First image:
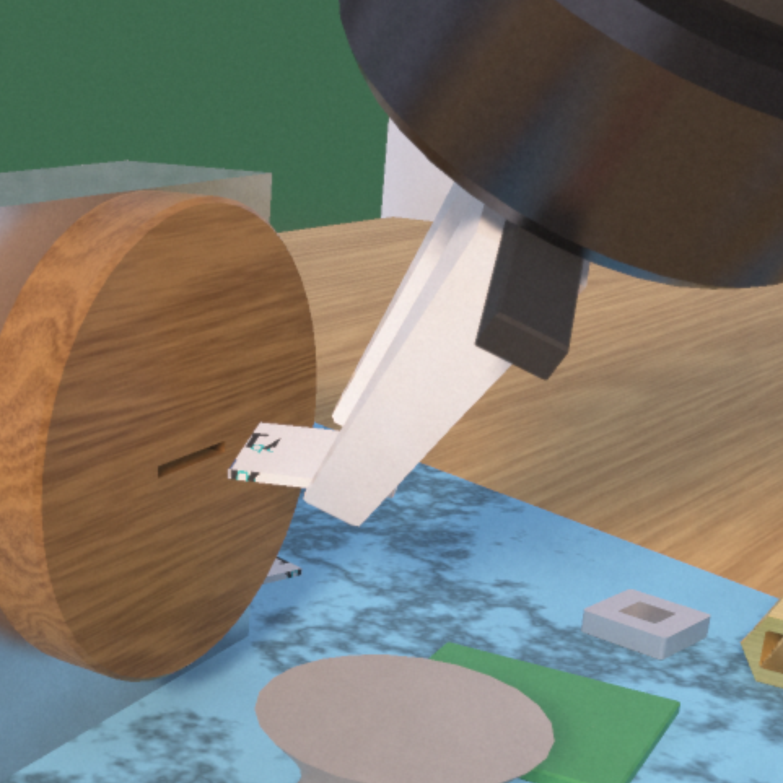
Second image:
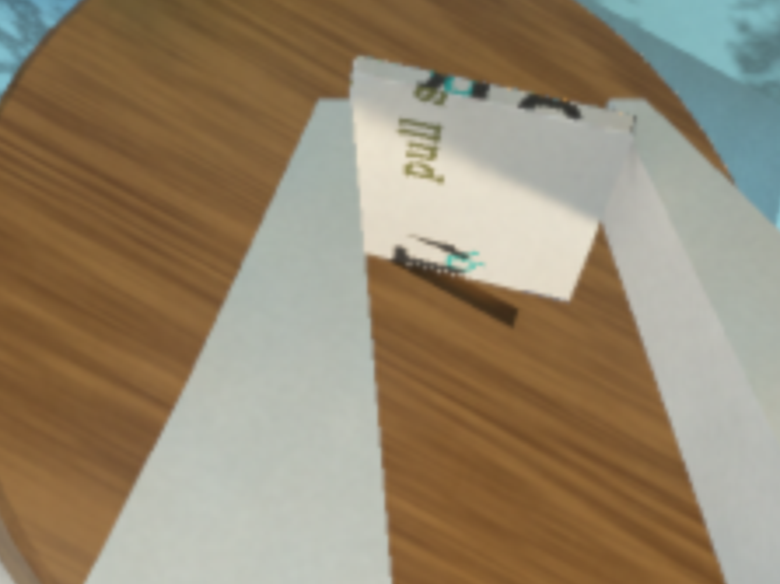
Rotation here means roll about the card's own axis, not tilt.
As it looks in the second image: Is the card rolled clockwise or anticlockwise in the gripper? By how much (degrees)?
15.2° clockwise
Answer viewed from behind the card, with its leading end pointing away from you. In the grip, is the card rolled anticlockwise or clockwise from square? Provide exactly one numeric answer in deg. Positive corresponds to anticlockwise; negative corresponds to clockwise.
-15.2
